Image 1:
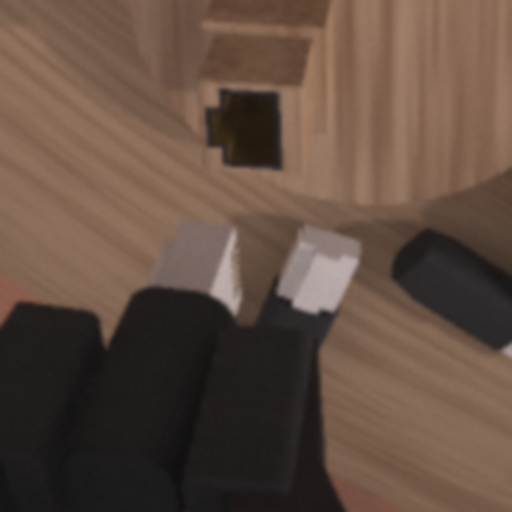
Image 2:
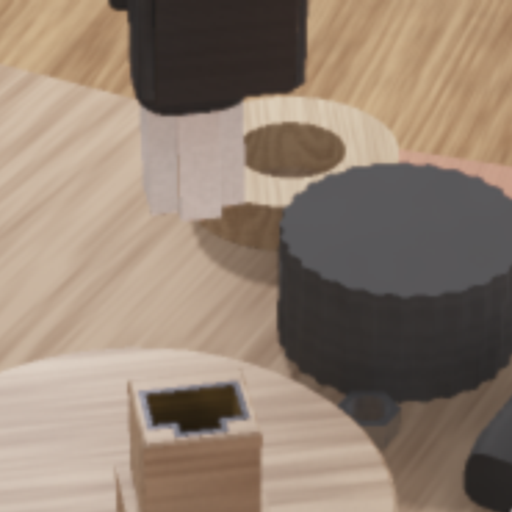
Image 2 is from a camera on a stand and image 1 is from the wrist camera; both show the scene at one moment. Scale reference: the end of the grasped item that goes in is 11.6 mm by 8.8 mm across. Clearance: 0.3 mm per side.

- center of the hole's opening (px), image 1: [250, 130]
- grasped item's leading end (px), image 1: [211, 258]
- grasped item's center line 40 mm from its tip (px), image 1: [128, 477]
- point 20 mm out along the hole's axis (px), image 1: [229, 204]
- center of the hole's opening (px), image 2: [193, 405]
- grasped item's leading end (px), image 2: [193, 196]
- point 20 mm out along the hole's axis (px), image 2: [192, 279]
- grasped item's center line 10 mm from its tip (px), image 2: [191, 125]
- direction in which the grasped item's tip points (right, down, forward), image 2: [0.04, 0.69, 0.72]
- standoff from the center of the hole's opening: 32 mm
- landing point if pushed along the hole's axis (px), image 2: [195, 406]
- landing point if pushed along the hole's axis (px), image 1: [249, 130]

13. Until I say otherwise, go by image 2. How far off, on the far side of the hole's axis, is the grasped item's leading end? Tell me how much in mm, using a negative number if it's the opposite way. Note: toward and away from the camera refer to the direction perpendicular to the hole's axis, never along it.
0

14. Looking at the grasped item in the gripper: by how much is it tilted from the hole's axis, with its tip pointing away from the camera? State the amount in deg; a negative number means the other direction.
2
